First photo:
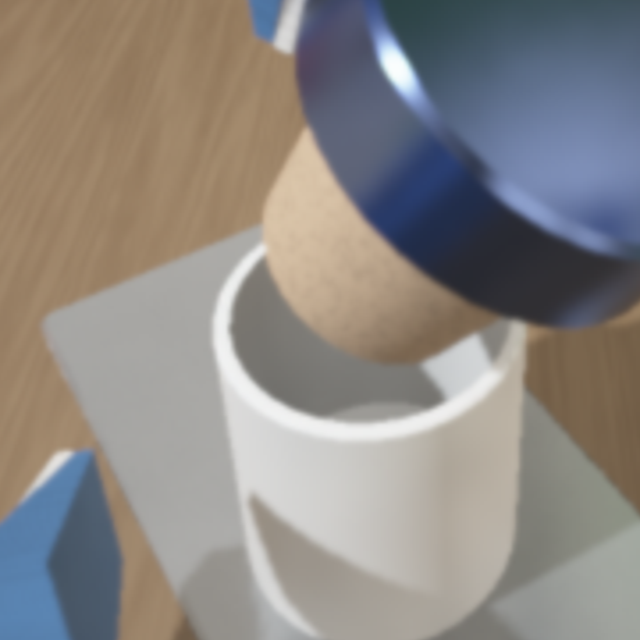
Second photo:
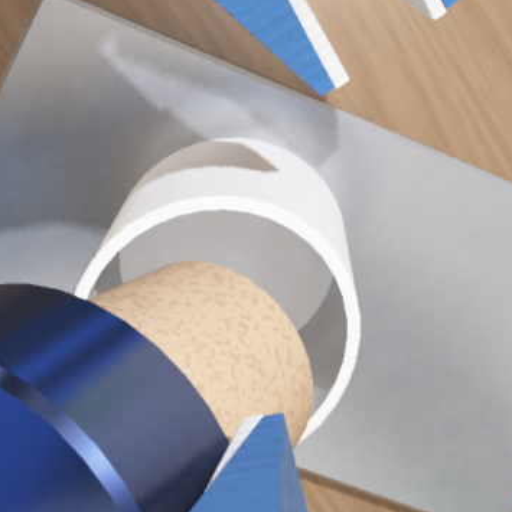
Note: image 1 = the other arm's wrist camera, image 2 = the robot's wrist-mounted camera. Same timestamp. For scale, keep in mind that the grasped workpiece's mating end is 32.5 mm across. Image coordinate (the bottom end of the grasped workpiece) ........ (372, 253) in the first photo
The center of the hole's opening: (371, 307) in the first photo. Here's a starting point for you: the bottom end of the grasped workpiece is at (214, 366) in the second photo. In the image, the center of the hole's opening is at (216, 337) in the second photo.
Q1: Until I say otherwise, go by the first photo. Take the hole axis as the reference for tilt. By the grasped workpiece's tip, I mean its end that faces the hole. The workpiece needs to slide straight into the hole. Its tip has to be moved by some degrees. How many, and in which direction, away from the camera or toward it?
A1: 13 degrees, toward the camera.
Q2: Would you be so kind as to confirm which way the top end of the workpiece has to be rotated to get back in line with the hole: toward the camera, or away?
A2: Away
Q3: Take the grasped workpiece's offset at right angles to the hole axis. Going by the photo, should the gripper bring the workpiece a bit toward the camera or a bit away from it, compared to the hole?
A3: A bit toward the camera, 0.9 mm.
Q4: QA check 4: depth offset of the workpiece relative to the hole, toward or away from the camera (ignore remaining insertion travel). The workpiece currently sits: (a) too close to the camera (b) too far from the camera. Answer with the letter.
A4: b
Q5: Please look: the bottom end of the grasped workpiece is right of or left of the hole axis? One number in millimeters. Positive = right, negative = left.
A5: 0.4
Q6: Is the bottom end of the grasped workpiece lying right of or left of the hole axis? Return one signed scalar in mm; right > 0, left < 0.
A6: 0.4
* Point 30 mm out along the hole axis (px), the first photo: (361, 103)
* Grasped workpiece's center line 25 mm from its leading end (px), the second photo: (70, 485)
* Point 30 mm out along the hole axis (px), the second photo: (199, 436)
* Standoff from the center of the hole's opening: 7.7 mm
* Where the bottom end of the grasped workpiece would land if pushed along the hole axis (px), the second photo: (218, 344)
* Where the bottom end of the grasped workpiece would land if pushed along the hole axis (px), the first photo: (374, 301)
